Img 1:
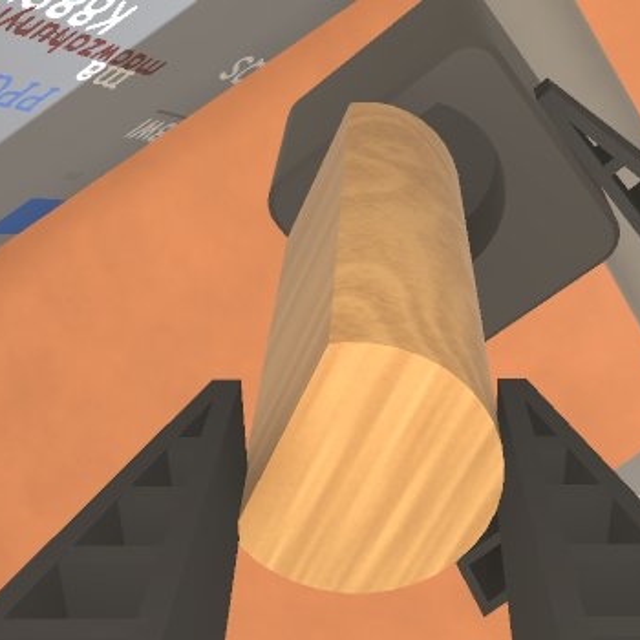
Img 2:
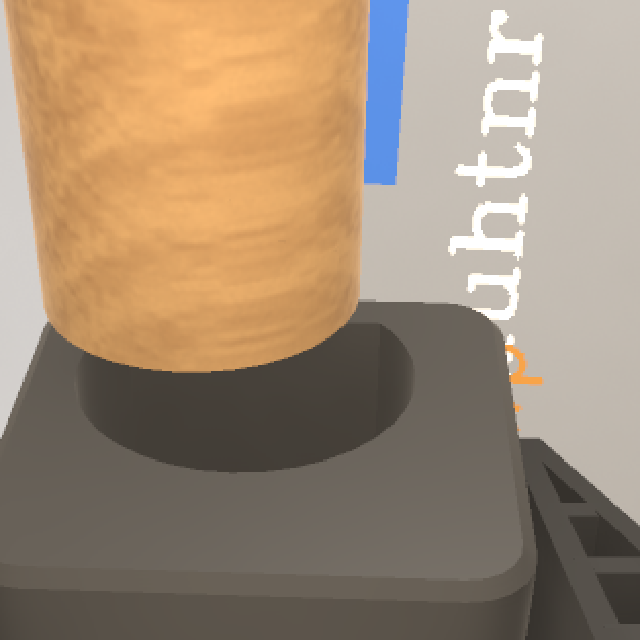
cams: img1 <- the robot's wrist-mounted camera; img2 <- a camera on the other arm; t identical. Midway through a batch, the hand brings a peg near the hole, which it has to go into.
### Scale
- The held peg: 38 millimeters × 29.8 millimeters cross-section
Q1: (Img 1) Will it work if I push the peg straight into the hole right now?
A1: Not yet. Twist the peg 26° clockwise, as seen from its tail end. Move the peg 8.9 mm right and 2.5 mm away from the camera. Then slide it straight in.
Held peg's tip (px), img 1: [366, 195]
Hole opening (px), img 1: [409, 195]
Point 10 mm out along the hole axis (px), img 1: [410, 212]
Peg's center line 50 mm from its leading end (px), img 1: [362, 296]
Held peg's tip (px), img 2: [201, 288]
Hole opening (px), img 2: [245, 371]
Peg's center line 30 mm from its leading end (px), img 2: [190, 35]
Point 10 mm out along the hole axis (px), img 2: [243, 296]
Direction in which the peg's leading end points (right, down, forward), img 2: [0.01, 0.79, 0.62]
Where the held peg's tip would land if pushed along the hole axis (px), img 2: [204, 338]
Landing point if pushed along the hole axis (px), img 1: [366, 184]
